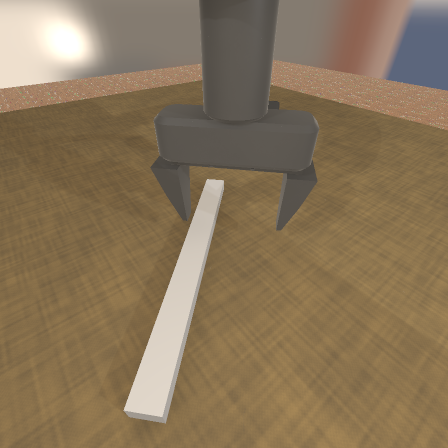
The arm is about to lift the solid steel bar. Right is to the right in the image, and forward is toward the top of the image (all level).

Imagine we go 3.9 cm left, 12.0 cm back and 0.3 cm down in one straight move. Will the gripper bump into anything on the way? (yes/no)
no
